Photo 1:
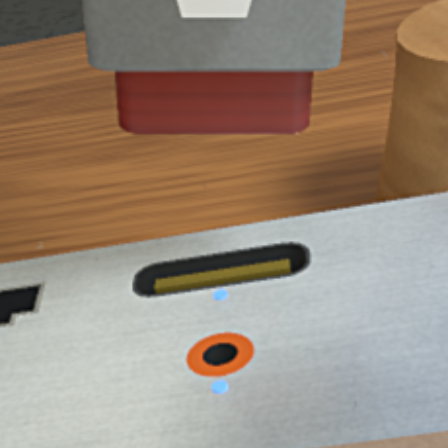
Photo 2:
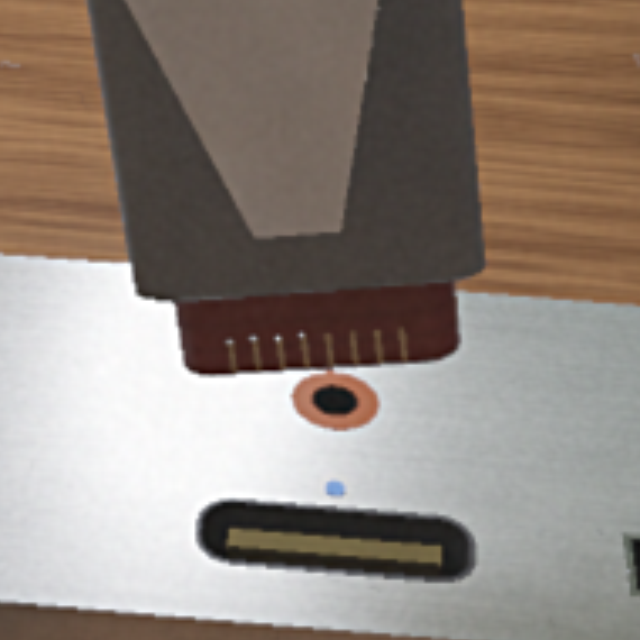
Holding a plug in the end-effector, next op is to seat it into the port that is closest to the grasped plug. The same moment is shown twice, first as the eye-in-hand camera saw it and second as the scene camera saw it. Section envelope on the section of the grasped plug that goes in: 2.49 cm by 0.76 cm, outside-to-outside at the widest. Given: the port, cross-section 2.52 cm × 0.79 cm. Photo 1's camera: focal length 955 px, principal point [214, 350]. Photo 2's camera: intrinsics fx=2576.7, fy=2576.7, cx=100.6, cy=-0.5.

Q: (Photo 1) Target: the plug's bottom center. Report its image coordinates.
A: [214, 120]

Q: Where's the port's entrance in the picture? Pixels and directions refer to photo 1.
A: [220, 269]

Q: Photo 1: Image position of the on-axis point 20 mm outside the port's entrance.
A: [193, 145]

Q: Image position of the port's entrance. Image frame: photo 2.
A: [335, 539]

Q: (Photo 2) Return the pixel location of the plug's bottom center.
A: [320, 347]

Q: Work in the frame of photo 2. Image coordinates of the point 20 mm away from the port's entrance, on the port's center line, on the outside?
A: [355, 375]

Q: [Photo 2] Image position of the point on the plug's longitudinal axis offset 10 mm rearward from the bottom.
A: [308, 253]

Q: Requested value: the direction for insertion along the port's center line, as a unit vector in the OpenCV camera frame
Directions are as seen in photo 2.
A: [-0.04, 0.85, 0.53]

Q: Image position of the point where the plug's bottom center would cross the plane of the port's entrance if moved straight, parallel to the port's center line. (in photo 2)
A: [299, 537]

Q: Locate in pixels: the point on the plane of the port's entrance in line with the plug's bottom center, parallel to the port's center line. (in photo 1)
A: [243, 265]

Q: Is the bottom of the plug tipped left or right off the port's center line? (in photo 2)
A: right

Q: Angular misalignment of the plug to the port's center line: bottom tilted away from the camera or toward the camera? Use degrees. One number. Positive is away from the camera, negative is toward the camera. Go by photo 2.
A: -3

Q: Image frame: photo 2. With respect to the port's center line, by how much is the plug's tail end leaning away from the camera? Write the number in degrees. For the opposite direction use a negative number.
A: 3

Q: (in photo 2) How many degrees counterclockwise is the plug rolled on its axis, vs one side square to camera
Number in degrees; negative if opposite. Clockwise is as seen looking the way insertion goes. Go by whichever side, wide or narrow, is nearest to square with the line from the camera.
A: -4

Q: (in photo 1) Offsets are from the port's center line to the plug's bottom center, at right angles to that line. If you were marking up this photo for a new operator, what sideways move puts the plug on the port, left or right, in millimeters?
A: Left, 3.4 mm

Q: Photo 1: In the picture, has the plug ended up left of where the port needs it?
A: No
